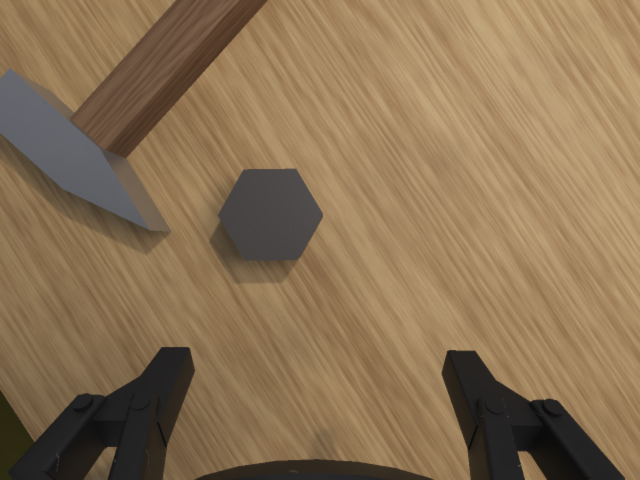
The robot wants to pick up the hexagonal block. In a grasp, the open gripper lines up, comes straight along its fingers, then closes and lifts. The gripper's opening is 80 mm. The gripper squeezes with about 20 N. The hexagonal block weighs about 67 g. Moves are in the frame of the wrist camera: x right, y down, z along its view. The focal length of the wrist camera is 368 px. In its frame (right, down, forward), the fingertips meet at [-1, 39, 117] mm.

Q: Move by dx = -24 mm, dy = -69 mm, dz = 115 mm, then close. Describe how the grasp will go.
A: It's held firmly, and lifts cleanly.

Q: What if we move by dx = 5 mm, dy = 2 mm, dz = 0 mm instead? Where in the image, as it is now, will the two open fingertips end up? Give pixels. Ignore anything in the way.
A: [209, 364] and [461, 367]
